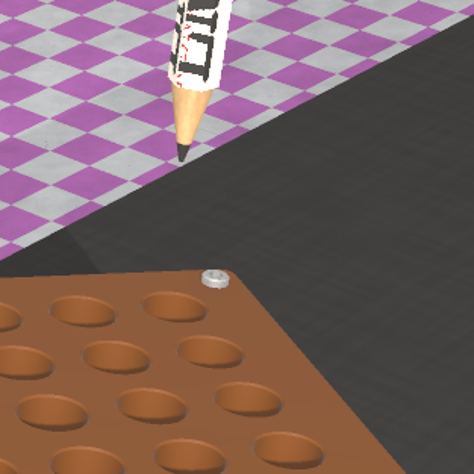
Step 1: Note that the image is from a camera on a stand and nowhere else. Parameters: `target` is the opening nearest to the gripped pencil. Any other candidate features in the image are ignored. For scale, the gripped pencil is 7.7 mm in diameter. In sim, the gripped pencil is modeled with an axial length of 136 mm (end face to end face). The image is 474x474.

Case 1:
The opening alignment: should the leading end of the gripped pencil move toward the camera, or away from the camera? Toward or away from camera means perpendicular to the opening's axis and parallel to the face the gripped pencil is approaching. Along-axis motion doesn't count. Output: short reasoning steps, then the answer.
Leading end at (181, 161), opening at (152, 405)
Gap along the axis ≈ 44.1 mm
Pushed straight in, it lands at (142, 419)
Its miss has a component of 15.3 px toward the camera
Scale that way ≈ 3.0 px/mm
Offset = 15.3 / 3.0 = 5.1 mm
Final answer: away

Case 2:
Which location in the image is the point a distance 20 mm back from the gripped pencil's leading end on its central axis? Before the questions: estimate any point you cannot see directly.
(200, 36)

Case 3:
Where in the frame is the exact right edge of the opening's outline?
(187, 411)

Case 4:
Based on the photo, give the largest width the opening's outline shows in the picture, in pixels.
71 px

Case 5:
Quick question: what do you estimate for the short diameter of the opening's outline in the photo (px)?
33 px

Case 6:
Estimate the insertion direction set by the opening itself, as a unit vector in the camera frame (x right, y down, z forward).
[-0.18, 0.91, 0.38]

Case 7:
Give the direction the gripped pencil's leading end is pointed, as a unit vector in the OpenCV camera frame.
[-0.18, 0.91, 0.38]

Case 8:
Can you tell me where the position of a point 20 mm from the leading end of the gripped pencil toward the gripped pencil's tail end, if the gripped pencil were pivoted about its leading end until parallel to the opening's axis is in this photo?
(200, 36)
